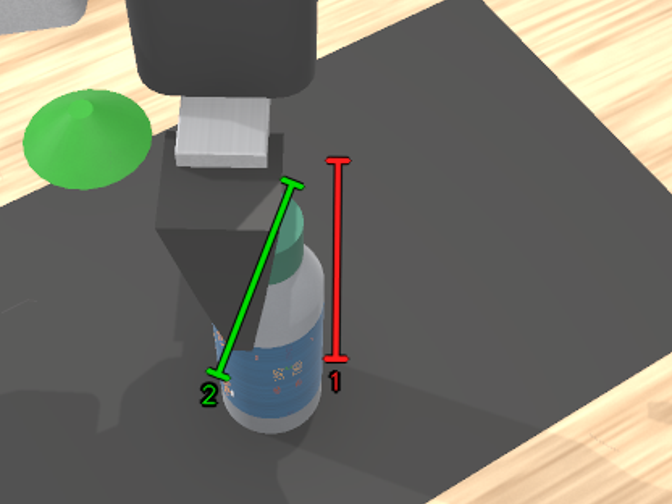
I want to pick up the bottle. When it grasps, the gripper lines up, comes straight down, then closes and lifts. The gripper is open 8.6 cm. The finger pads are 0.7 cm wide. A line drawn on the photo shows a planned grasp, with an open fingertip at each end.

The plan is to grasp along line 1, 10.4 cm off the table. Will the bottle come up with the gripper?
No
